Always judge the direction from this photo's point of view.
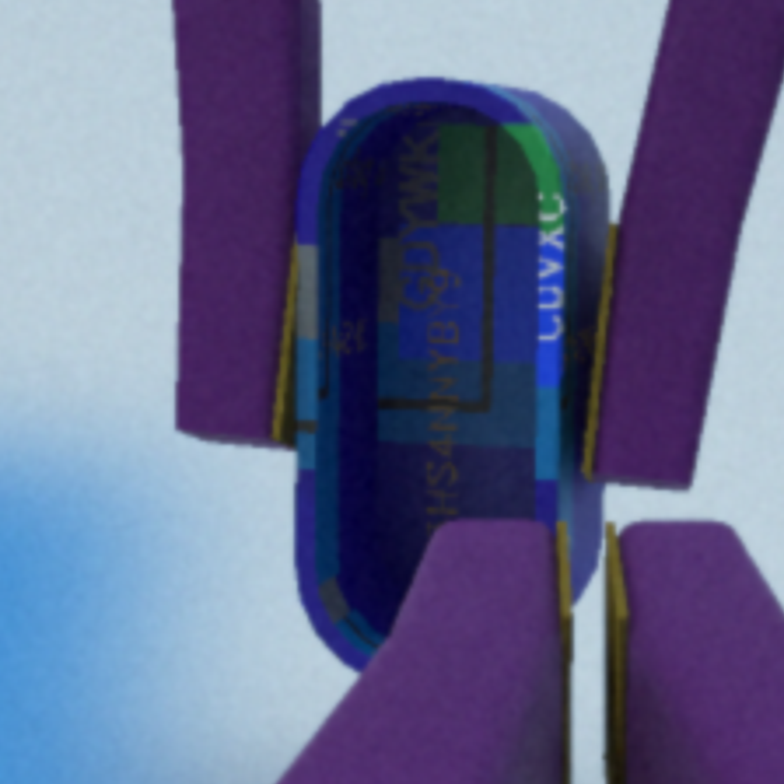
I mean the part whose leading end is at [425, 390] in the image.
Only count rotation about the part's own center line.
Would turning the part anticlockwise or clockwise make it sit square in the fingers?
Clockwise
